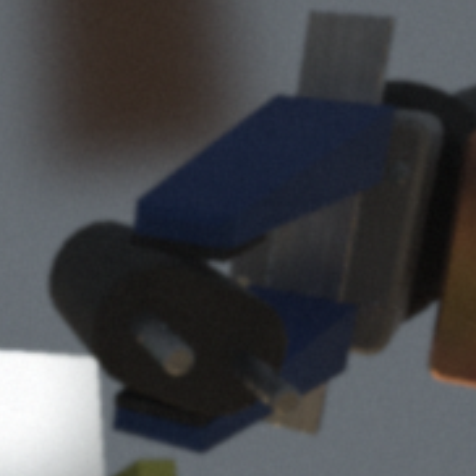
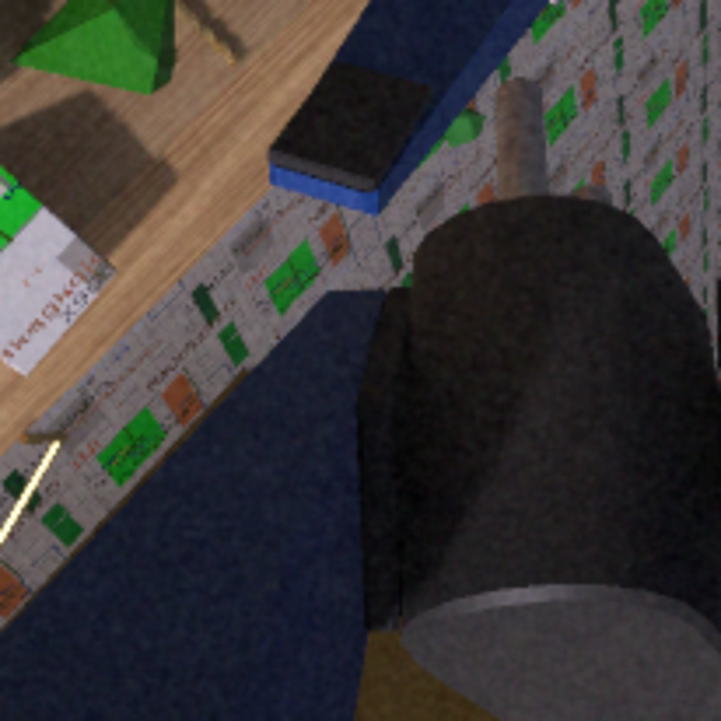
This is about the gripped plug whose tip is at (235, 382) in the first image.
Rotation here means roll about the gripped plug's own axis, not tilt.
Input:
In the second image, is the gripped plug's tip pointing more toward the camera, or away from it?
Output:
away
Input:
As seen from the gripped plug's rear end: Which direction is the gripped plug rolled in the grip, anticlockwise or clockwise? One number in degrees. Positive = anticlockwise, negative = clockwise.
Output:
21
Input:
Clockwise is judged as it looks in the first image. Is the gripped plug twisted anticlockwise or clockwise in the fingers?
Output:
clockwise
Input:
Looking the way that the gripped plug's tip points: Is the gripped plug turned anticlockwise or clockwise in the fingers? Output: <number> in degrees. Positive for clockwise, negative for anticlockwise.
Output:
-21
